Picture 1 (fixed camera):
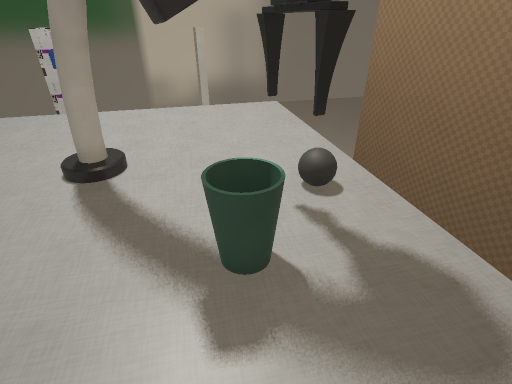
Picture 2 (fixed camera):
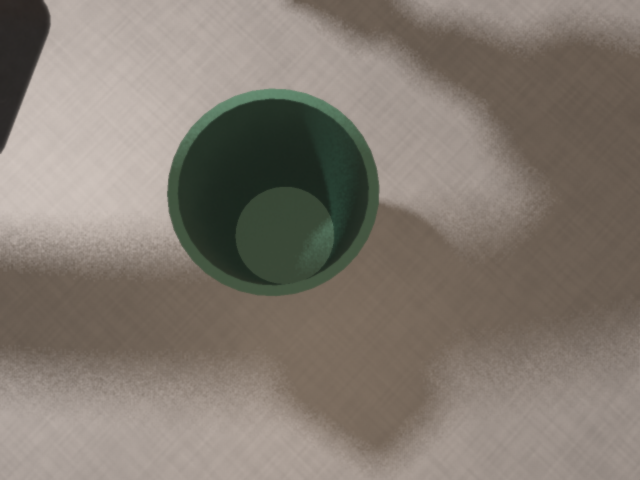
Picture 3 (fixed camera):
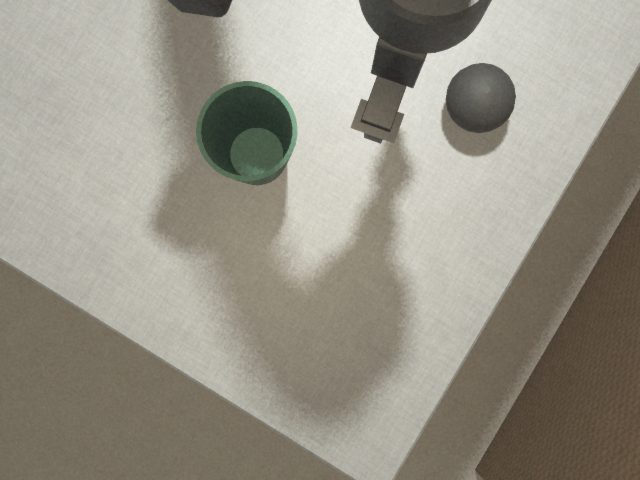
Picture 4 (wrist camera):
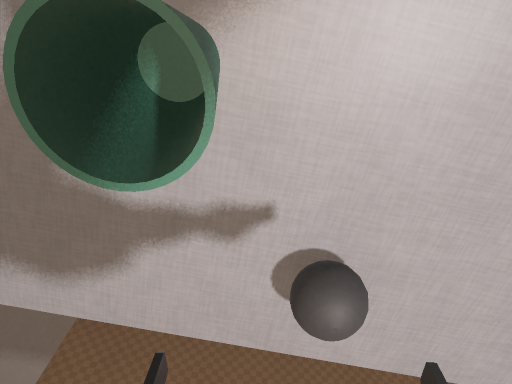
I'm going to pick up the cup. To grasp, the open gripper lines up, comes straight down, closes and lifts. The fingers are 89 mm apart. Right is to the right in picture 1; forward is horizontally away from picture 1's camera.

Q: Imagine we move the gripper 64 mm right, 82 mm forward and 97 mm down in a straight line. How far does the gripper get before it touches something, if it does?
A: All the way
